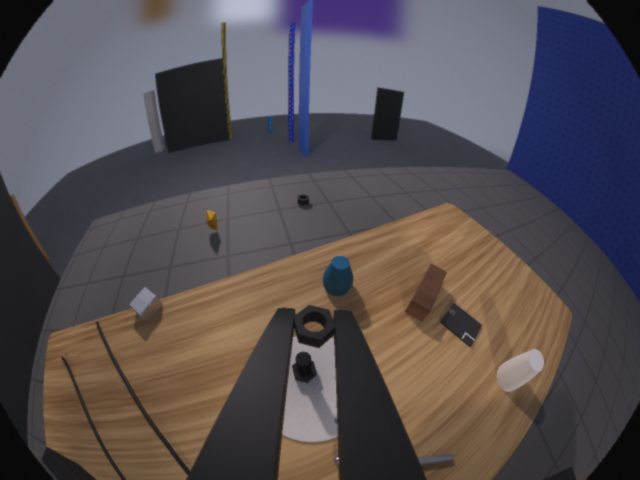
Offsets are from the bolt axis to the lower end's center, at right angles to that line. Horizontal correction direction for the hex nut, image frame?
left
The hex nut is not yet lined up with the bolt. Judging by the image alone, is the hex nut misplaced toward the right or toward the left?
Toward the right
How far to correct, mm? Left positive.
4 mm
